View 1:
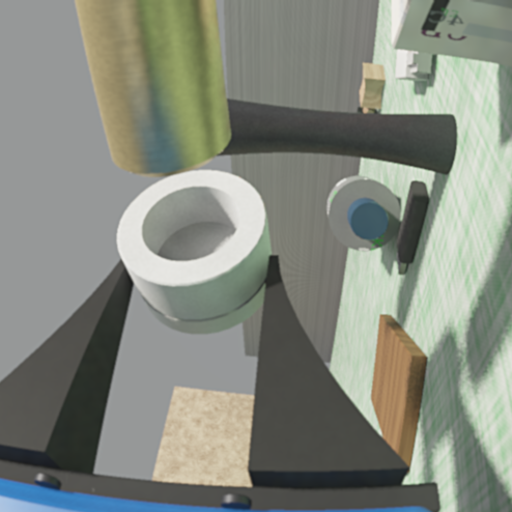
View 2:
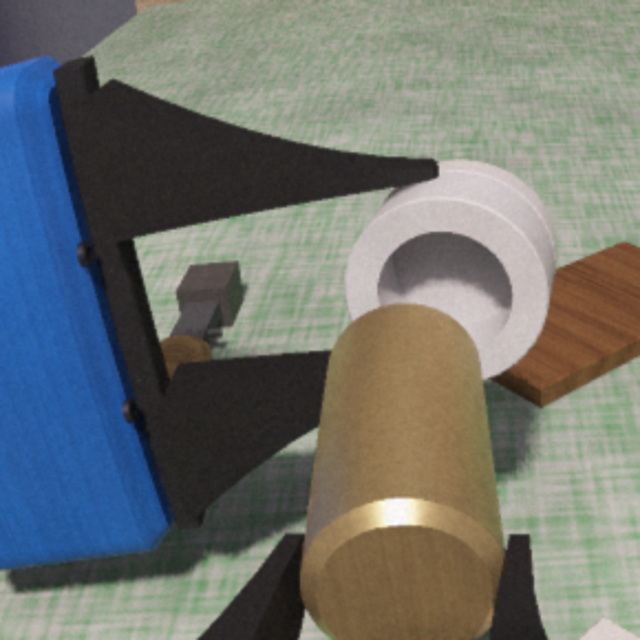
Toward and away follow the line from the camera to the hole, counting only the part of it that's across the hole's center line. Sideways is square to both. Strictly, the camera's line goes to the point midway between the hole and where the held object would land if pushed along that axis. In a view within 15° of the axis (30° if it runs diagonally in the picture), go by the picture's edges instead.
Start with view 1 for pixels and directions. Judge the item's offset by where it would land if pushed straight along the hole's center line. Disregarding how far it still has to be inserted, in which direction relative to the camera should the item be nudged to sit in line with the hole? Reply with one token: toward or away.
away
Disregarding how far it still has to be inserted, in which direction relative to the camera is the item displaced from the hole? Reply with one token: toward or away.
toward
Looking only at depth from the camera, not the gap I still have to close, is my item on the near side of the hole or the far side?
It's on the near side.
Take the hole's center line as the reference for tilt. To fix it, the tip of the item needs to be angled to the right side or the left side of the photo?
It needs to be angled to the right side.
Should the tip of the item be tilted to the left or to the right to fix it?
The tip should be tilted to the right.
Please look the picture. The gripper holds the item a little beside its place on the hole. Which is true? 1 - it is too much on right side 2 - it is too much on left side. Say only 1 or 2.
1
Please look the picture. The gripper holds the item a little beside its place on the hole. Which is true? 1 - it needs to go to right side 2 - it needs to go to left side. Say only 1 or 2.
2
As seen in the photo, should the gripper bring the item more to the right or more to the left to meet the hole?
It should bring it more to the left.
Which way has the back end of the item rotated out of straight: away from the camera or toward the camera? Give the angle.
Away from the camera, 10.2°
